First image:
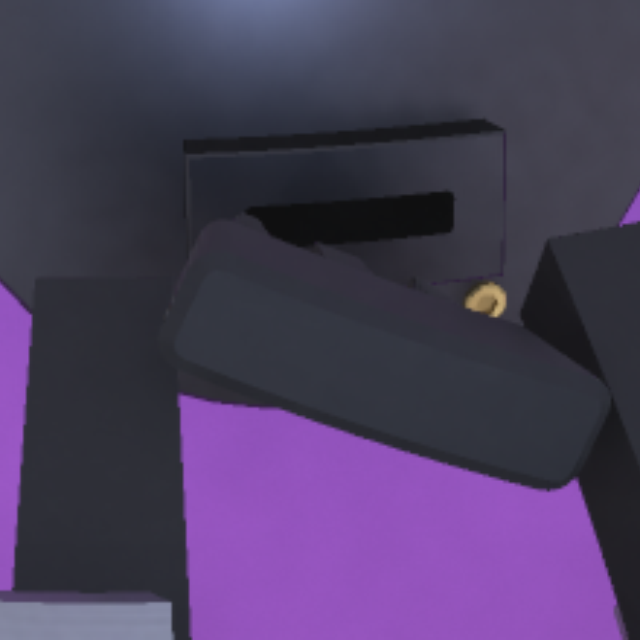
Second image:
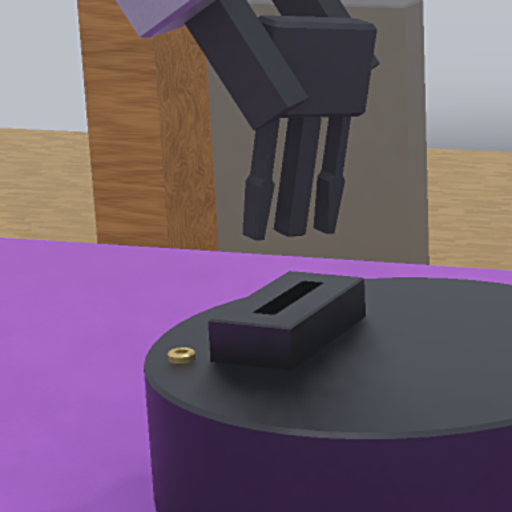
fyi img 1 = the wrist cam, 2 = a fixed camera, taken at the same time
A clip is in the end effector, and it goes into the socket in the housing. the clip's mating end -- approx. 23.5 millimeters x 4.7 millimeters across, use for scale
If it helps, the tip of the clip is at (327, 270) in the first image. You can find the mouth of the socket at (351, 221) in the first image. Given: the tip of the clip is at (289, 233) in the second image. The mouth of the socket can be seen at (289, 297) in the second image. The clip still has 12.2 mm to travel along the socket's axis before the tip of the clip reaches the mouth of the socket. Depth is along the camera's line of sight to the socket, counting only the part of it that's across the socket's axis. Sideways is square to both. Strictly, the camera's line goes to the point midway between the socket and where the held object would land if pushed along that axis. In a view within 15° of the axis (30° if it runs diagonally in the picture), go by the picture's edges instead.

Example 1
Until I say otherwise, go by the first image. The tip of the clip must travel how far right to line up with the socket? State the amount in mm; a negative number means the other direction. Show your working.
Tip at (327, 270), socket at (351, 221)
Gap along the axis ≈ 12.2 mm
Pushed straight in, it lands at (310, 237)
Its miss has a component of 43.1 px left
Scale that way ≈ 9.03 px/mm
Offset = 43.1 / 9.03 = 4.8 mm
=> 4.8
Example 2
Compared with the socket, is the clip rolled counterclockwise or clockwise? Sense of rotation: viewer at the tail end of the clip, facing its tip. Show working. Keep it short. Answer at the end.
Across its tip, its midline runs from (318, 291) to (337, 249)
Matched to the socket, that would run from (328, 293) to (327, 247)
So it's rolled about 25° clockwise
=> clockwise
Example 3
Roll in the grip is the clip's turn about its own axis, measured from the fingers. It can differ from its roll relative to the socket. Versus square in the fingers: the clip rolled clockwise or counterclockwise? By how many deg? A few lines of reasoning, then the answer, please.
Across its tip, its midline runs from (318, 291) to (337, 249)
Square in the fingers, that would run from (328, 292) to (326, 247)
So it's rolled about 25° clockwise
=> clockwise, 25°
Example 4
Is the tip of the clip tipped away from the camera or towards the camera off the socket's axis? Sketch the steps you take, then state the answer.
If it were straight, the clip would be seen about 21° from end-on
It's seen about 11° from end-on
Its tail end leans 21 - 11 = 10° towards the camera, so its tip points away from the camera
=> away
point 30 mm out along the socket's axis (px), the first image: (415, 311)
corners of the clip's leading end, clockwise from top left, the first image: (239, 211), (432, 283), (413, 325), (220, 253)
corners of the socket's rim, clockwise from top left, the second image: (251, 312), (302, 280), (325, 282), (274, 315)
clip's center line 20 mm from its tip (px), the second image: (302, 139)
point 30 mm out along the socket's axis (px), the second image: (282, 153)
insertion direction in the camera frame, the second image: [0.01, 0.95, 0.30]
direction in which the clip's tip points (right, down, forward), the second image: [-0.17, 0.94, 0.29]
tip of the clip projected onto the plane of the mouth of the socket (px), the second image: (292, 290)
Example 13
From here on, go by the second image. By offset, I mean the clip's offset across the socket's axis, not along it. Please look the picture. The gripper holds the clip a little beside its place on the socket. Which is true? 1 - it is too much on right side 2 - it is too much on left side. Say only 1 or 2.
1
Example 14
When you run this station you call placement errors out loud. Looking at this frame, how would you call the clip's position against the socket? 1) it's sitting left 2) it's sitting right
2
